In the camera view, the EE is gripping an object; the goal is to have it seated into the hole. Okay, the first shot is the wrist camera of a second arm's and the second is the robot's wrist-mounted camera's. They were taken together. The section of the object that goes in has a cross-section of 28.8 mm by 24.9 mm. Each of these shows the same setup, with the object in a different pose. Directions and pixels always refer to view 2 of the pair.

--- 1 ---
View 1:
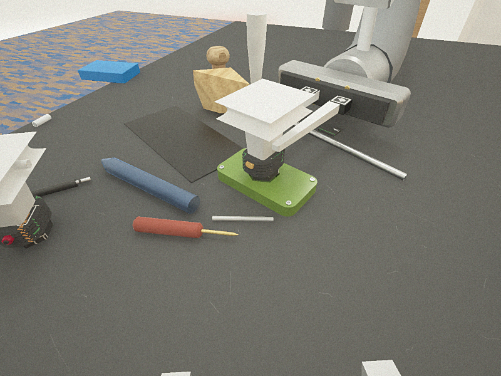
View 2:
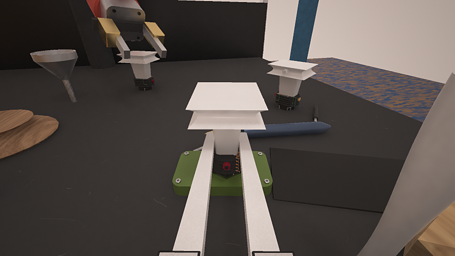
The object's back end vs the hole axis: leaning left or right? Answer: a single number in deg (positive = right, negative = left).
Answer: 0
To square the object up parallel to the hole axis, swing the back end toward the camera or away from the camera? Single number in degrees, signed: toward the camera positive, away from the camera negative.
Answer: 0
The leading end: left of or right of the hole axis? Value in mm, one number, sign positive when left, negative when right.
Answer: 0.0
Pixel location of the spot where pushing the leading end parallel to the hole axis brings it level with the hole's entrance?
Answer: (226, 167)

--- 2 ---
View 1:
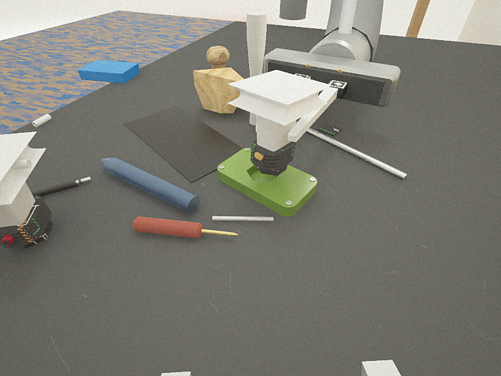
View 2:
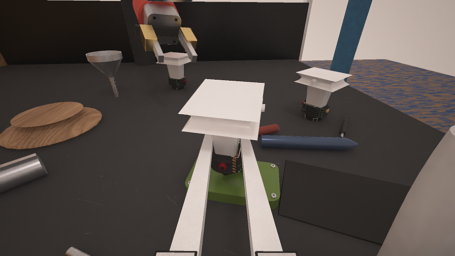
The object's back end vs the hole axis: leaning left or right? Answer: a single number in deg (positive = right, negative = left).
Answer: -1
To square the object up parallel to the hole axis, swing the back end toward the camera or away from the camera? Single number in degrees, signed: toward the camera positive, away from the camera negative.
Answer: -5
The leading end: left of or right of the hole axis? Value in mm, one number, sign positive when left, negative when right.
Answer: 8.9
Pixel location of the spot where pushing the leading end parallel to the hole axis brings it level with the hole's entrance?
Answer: (228, 173)

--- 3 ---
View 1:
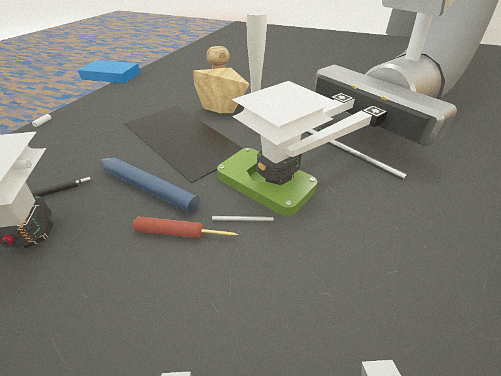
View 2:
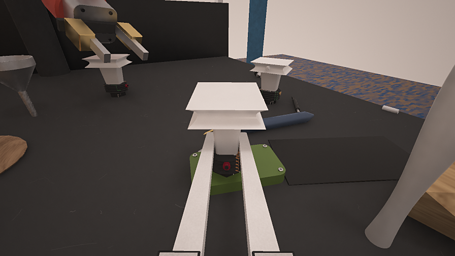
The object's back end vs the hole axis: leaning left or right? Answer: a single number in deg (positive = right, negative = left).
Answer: 0
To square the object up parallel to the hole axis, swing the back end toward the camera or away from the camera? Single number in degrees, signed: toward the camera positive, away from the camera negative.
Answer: 0
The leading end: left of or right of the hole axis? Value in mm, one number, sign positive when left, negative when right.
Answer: 11.8
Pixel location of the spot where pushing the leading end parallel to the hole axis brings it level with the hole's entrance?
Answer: (226, 167)

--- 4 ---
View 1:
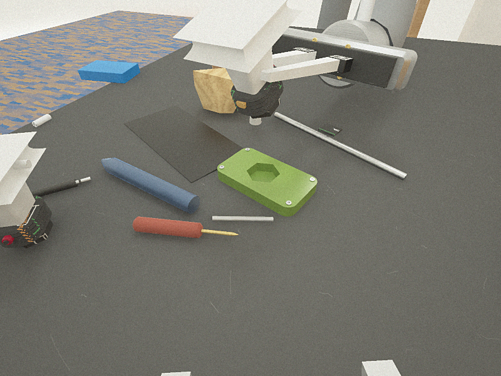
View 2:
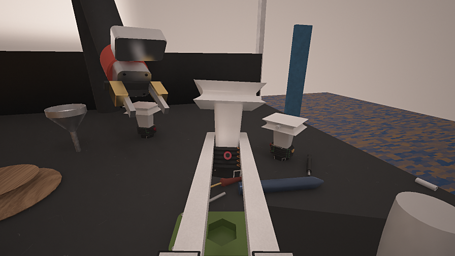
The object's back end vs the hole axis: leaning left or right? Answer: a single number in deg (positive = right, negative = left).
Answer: 2
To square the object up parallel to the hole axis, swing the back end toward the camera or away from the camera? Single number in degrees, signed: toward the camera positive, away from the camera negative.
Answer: 21
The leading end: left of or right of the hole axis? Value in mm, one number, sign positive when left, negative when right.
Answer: -3.1
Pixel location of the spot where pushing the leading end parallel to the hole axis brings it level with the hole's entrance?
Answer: (225, 231)
